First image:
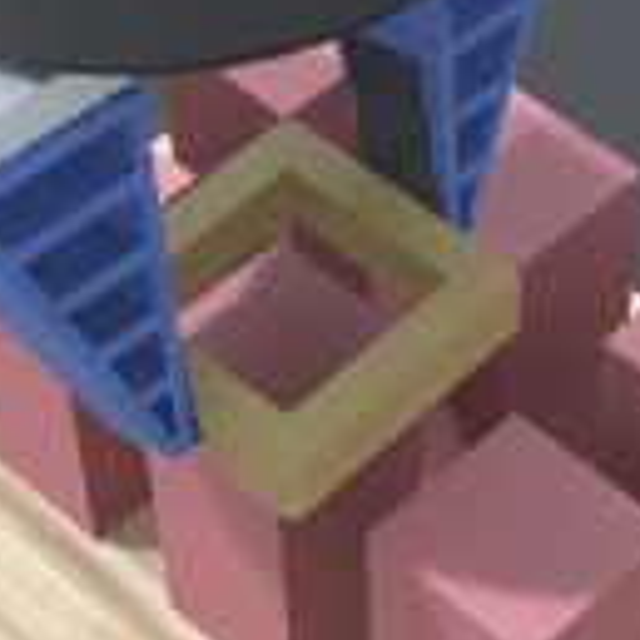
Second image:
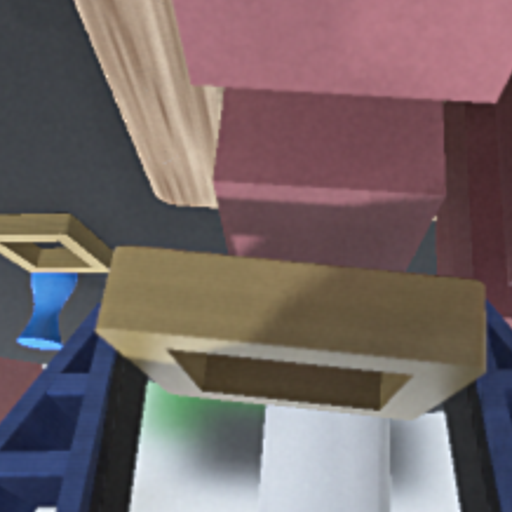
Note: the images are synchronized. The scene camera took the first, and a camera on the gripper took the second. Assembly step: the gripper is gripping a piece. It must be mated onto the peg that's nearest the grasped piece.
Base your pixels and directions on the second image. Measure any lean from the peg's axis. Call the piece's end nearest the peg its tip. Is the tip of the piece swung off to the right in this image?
Yes.

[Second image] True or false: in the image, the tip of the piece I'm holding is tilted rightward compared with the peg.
True

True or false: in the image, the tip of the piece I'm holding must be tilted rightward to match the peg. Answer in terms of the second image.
False

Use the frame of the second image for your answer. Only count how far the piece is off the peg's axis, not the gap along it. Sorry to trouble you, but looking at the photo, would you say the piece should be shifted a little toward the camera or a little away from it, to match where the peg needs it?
toward

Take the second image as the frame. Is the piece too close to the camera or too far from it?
Too far

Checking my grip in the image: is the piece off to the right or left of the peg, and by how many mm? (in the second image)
Left, 3 mm

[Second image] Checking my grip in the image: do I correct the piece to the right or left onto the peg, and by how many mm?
Right, 3 mm

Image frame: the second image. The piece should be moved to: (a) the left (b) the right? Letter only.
b
